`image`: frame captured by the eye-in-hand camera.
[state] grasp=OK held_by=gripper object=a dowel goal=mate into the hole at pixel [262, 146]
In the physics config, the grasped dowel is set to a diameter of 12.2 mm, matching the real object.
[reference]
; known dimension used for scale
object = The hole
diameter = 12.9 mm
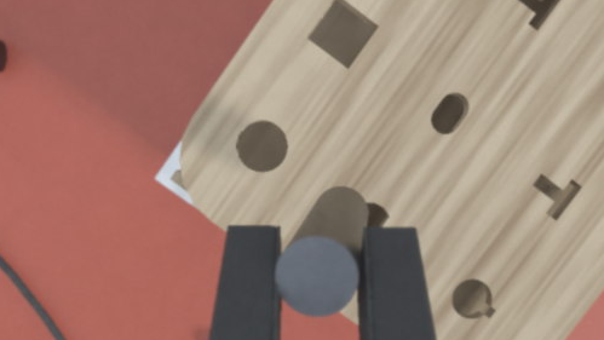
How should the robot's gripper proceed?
Swing the dowel's back end 8° right and 6° toward the top of the picture, pivoting on its bottom. Move the dowel 18.0 mm left and 15.4 mm toward the top of the picture. Then push it straight in.
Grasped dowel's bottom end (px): [340, 213]
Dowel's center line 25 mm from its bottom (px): [332, 234]
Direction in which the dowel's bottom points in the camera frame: [0.11, -0.23, 0.97]
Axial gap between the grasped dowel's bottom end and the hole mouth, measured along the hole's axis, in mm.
Hard to tell from nearly end-on: roughly 7 to 27 mm. A side view would settle it.
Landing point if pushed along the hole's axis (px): [333, 207]
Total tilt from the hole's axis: 10°
